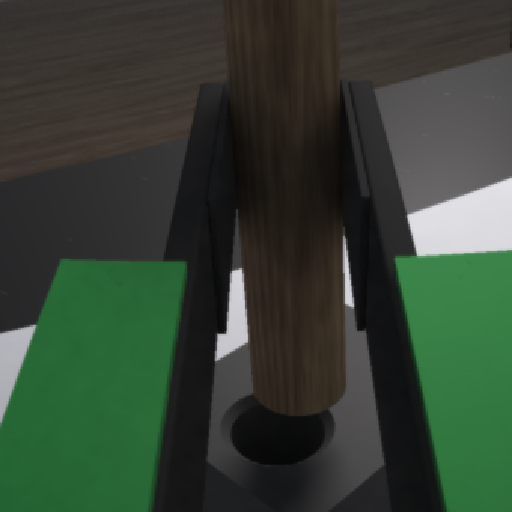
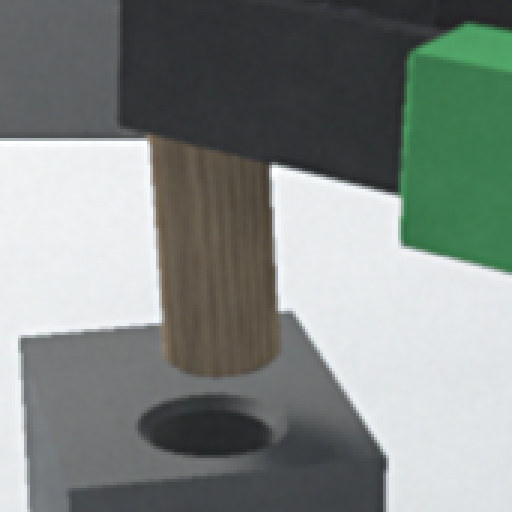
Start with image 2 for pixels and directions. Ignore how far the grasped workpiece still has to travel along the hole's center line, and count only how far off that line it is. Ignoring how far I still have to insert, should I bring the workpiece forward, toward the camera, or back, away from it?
I should bring it forward.

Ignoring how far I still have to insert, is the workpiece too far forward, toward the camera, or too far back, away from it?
It's too far back.

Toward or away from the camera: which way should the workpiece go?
Toward the camera

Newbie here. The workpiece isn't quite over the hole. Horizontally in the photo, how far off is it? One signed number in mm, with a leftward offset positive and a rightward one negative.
-1.9 mm

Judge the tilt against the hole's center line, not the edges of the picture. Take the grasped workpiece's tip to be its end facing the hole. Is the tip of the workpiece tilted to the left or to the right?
The tip is tilted to the right.

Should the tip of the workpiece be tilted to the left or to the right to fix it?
The tip should be tilted to the left.

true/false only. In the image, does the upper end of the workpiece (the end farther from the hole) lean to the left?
true
